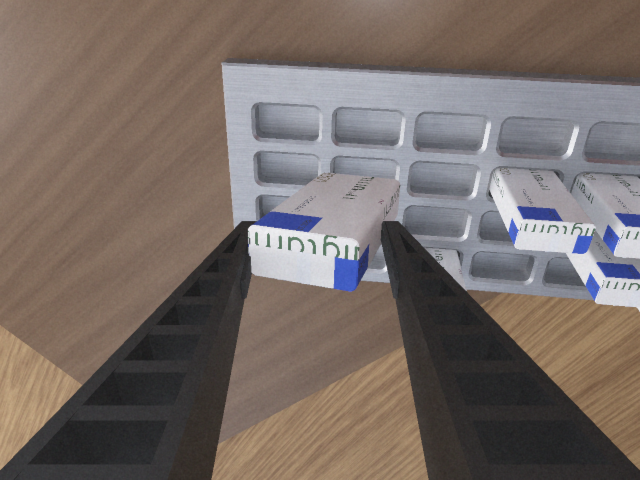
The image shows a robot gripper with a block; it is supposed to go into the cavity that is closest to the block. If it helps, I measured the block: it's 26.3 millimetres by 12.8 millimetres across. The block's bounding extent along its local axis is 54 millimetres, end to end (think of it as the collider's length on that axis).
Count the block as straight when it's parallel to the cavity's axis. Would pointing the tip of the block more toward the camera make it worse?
No
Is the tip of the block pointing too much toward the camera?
No
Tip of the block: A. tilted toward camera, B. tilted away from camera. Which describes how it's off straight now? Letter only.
B
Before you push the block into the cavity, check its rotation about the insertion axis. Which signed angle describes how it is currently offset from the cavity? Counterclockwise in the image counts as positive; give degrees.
+2.1°
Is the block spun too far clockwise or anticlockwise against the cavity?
anticlockwise
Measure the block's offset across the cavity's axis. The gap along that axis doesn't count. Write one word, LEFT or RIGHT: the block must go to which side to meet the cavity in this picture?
RIGHT
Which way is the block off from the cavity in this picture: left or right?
left
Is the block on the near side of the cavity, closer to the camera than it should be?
No
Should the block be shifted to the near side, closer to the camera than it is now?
Yes
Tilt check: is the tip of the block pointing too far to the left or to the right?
right
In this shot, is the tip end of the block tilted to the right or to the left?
It's tilted to the right.
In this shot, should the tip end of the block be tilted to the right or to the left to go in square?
It should be tilted to the left.
